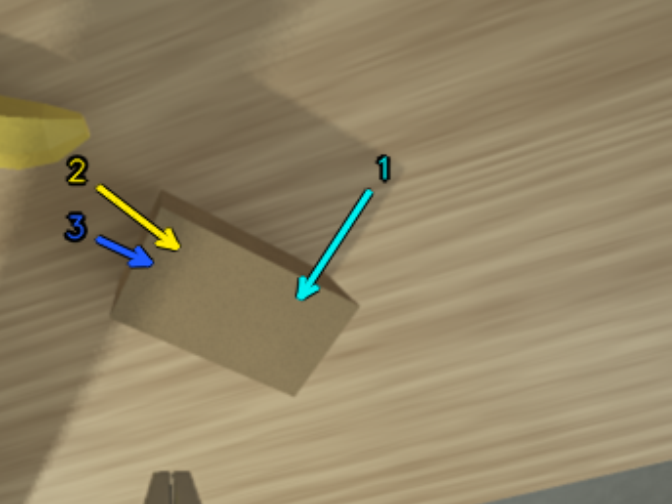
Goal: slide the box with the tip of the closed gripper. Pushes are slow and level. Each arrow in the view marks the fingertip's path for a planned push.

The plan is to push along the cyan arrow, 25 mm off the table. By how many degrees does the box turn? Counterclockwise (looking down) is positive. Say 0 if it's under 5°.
-19
